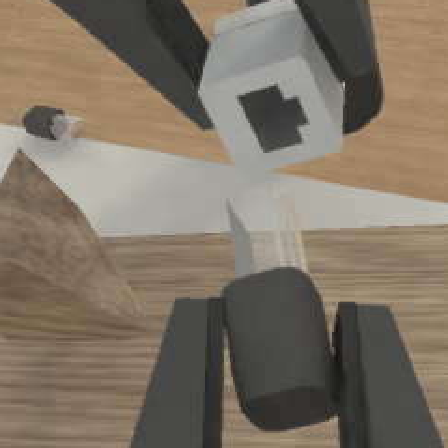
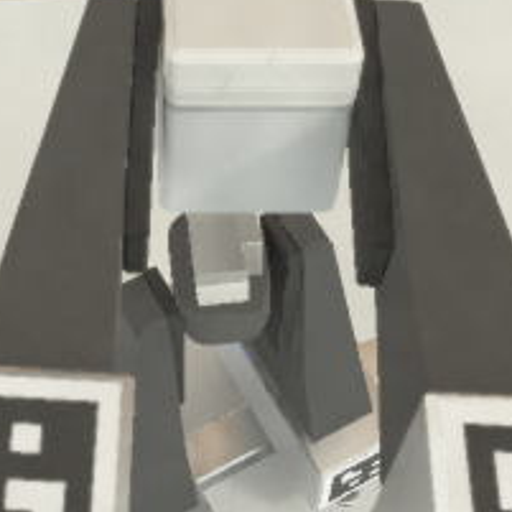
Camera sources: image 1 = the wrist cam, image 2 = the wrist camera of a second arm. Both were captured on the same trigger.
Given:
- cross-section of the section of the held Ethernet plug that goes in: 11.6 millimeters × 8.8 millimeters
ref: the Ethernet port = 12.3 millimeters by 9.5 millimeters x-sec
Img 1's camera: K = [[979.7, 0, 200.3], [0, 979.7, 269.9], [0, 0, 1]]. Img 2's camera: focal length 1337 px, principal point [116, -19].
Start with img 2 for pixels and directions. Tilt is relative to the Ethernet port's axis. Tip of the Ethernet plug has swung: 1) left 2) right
1
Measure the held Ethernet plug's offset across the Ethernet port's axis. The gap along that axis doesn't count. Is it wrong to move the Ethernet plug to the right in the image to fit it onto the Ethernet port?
No
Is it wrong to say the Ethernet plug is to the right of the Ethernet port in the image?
Yes
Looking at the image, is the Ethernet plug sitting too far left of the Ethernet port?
Yes
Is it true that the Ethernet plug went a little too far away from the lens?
Yes
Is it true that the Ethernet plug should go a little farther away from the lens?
No
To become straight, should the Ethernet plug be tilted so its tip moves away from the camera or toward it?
It should be tilted so its tip moves away from the camera.
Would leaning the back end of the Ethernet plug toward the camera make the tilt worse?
No
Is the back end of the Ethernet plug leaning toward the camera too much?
No
